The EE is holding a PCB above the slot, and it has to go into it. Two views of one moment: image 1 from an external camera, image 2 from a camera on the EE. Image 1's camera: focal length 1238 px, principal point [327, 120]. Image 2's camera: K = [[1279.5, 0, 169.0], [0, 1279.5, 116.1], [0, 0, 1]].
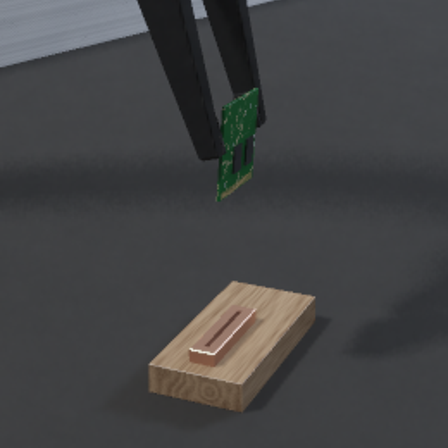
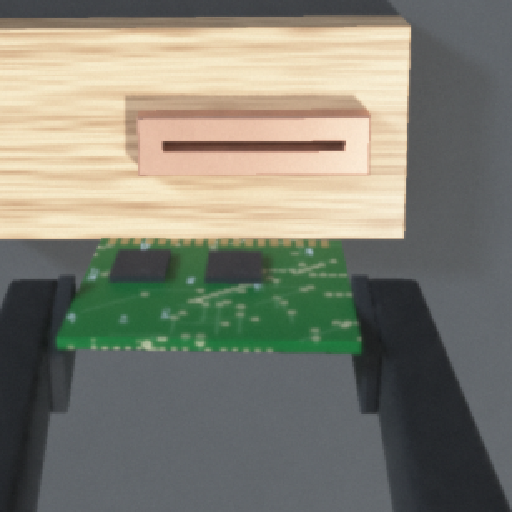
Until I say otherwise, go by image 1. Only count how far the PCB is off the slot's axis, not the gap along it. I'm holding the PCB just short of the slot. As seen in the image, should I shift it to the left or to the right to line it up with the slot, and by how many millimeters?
To the left, 5.3 mm

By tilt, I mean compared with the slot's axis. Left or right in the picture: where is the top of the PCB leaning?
Right

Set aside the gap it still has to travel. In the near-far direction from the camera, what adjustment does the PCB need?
Move it nearer the camera.

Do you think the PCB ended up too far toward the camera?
No

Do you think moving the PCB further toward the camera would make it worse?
No
